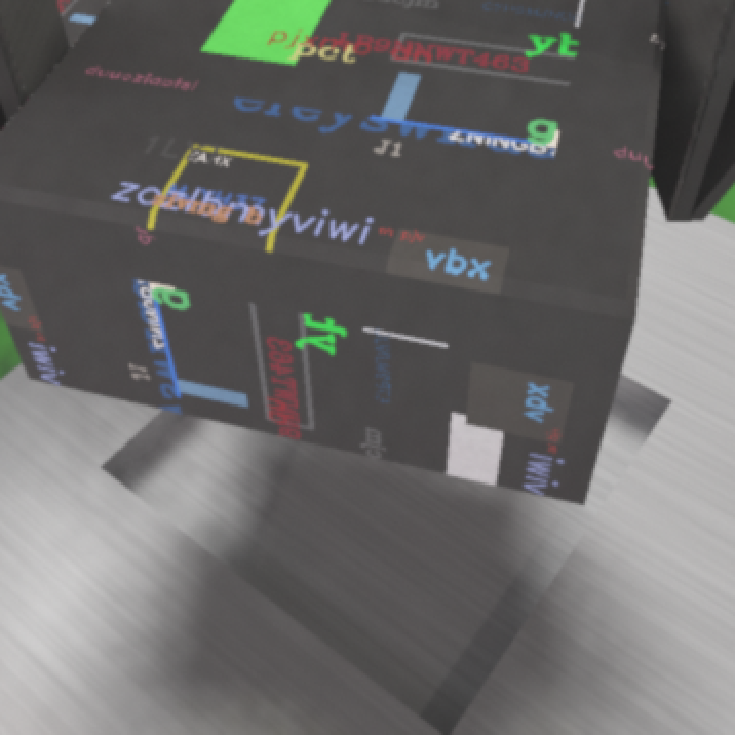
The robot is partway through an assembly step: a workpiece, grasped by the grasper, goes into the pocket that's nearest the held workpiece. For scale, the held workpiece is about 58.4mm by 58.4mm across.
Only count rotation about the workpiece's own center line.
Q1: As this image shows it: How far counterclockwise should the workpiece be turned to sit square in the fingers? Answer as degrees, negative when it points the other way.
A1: 16
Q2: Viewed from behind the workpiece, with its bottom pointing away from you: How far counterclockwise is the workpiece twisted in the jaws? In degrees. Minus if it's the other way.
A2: -16
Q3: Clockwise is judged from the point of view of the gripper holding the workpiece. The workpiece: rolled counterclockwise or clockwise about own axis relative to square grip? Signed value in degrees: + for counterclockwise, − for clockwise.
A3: -16
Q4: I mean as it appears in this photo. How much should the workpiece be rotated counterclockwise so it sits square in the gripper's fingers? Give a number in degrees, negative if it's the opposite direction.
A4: 16
